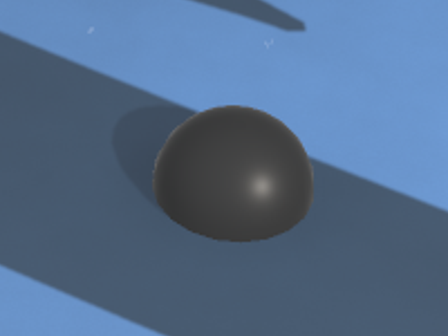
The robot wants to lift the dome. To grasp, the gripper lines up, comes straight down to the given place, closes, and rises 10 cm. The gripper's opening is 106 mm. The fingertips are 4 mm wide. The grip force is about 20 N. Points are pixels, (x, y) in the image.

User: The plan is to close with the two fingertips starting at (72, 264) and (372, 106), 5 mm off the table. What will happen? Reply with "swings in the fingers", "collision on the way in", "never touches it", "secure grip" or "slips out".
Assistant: secure grip
